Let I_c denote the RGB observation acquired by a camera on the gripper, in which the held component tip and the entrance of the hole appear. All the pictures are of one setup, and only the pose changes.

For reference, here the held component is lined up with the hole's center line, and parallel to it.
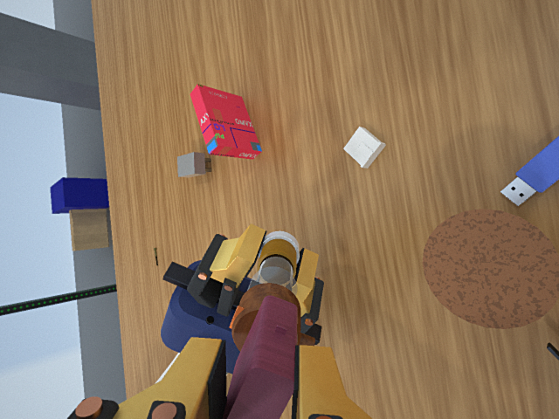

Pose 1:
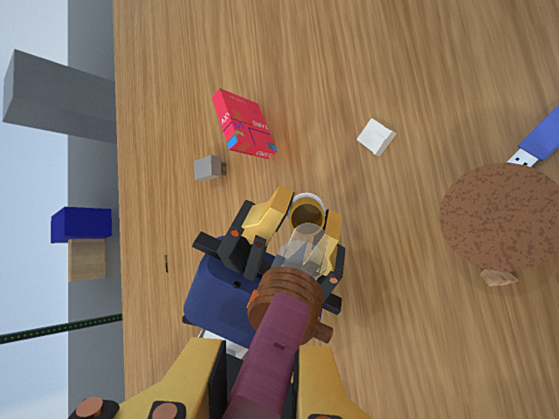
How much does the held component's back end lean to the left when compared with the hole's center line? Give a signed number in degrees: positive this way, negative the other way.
+14
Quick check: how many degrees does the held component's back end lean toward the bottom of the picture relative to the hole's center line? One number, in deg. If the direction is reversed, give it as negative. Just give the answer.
+23
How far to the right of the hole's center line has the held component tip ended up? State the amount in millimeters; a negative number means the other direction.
+1.1
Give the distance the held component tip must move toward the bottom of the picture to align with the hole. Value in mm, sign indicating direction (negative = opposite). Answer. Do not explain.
-2.3
